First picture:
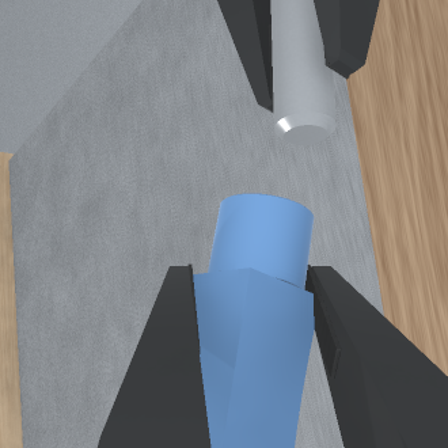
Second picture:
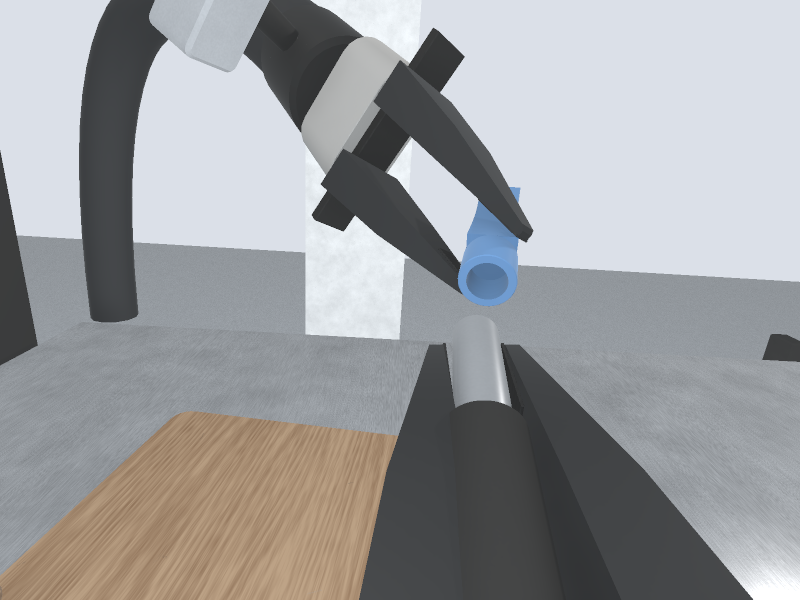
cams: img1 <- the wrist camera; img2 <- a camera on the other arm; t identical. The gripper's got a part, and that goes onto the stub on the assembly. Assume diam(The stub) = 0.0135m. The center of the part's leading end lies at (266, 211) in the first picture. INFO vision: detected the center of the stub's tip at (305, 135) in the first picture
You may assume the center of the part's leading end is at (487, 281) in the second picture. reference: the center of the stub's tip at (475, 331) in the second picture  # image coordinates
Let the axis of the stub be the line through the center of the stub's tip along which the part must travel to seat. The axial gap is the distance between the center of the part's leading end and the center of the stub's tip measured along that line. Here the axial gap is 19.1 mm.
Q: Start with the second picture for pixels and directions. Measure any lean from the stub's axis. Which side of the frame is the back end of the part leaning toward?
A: Right
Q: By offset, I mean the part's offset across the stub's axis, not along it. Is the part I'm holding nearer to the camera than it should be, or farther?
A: It's nearer than it should be.
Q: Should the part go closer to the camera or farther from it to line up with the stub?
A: Farther
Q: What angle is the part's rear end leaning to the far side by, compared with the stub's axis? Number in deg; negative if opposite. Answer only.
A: -5
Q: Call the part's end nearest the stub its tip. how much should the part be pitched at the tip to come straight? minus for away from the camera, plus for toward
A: +5°
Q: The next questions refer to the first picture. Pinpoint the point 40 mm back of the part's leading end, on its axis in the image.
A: (235, 407)
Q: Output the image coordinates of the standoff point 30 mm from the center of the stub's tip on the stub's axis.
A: (311, 265)
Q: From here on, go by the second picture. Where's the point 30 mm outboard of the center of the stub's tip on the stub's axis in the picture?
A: (471, 290)
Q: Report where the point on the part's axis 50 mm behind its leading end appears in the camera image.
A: (495, 224)
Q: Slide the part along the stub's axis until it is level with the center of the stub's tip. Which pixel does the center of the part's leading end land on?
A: (491, 307)
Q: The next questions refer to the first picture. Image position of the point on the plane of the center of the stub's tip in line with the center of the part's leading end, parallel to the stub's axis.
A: (264, 130)
